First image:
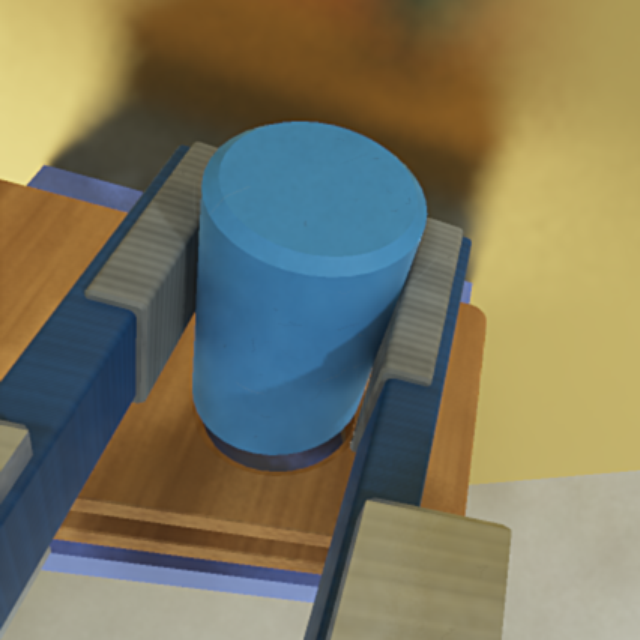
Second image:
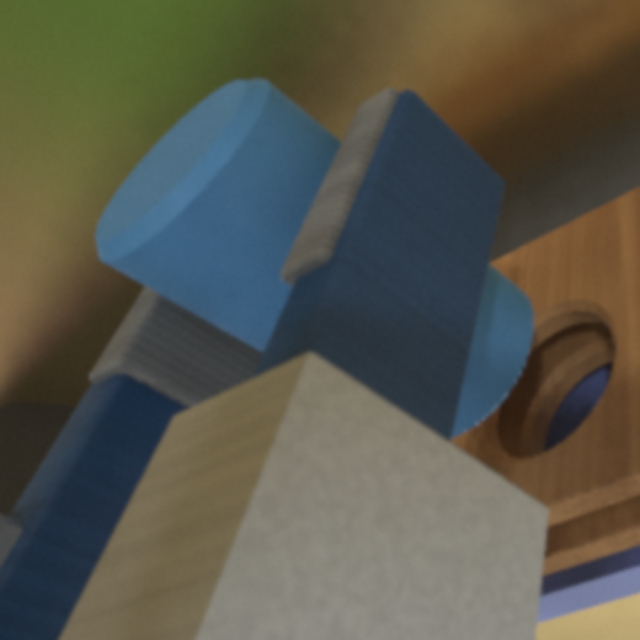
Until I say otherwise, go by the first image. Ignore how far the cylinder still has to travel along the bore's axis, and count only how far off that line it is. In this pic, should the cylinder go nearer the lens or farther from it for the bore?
Farther
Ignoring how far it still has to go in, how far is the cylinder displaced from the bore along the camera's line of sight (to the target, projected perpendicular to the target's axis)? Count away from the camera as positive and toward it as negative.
-8.0 mm
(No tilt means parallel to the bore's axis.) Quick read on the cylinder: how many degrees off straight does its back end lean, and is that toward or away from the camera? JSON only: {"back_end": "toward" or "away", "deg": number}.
{"back_end": "toward", "deg": 2}
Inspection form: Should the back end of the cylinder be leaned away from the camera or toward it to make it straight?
The back end should be leaned 2° away from the camera.
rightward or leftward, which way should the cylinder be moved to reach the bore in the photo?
rightward
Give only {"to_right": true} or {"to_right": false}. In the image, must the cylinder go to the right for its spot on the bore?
{"to_right": true}
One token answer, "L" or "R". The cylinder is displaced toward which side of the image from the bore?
L
